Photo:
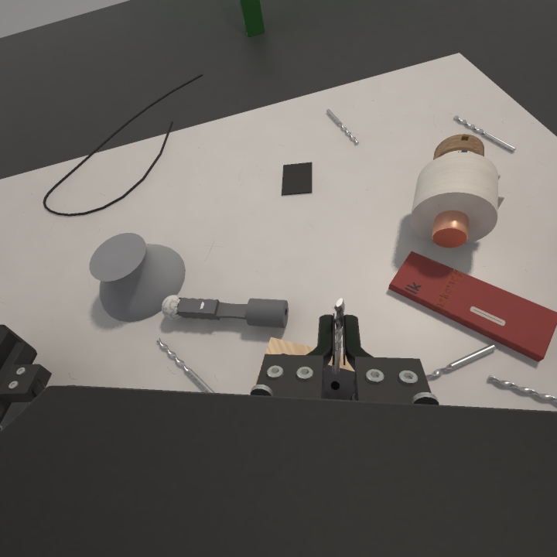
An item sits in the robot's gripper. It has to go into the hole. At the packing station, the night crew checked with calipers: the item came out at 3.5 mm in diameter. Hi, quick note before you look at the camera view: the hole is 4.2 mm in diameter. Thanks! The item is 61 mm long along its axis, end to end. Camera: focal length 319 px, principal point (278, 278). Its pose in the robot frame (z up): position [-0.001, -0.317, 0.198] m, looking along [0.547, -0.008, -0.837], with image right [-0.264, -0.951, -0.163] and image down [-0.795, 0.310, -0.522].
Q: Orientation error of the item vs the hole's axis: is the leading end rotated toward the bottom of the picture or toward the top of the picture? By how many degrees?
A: 5° down

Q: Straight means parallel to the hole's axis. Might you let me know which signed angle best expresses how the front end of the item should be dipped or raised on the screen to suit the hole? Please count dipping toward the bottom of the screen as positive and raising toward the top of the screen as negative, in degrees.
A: -5°

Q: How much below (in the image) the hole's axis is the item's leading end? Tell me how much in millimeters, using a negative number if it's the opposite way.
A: -3.5

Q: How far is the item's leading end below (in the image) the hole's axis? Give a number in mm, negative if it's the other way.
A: -3.5

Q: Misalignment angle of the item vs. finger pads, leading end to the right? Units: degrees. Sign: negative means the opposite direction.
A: -2

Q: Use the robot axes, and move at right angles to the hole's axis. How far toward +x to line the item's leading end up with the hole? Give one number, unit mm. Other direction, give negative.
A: -3.2

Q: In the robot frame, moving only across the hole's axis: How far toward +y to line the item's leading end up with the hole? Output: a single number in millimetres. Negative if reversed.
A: 1.6

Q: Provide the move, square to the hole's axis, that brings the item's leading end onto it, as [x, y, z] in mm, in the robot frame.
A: [-3.2, 1.6, 0.0]

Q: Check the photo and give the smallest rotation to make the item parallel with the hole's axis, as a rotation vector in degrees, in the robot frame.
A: [-3, -4, 0]

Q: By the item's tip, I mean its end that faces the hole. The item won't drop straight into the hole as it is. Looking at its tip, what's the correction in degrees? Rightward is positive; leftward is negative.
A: +2°
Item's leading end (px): (335, 371)
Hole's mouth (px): (335, 385)
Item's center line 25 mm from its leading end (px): (336, 349)
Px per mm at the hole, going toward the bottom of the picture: 2.1
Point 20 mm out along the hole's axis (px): (334, 374)

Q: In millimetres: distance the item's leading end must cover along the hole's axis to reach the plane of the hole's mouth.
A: Hard to tell from nearly end-on: roughly 8 to 26 mm. A look from the side would help.
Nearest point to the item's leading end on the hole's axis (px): (334, 378)
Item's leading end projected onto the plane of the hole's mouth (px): (335, 378)
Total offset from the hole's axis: 3.6 mm
